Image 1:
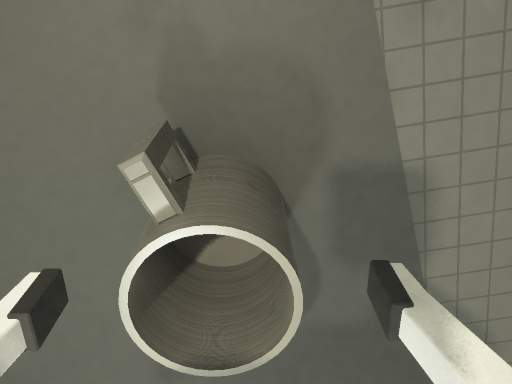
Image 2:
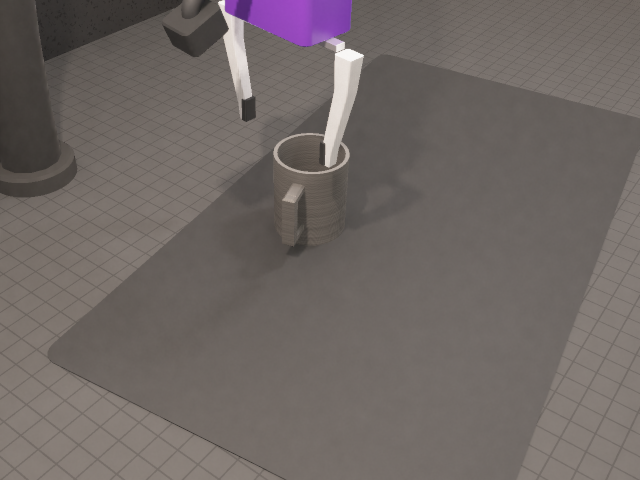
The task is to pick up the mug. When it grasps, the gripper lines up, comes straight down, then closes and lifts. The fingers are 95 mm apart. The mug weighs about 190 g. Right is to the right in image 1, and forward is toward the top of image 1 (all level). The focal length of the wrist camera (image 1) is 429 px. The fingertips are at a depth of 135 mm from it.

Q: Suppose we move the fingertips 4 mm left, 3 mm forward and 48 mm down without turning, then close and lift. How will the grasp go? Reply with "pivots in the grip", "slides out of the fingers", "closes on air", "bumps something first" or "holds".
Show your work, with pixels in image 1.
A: Open fingertips: (98, 211) and (327, 205)
Their height above the table: 60 mm
Way in: clear.
The fingers overlap it by 24 mm from their tips.
Width at the pads: 48 mm
Once gripped, the pads press on it head-on.
Weight: about 190 g
Center of mass: (212, 236), 26 mm horizontally from the middle of where it's gripped
The pads can hold that.
Answer: holds
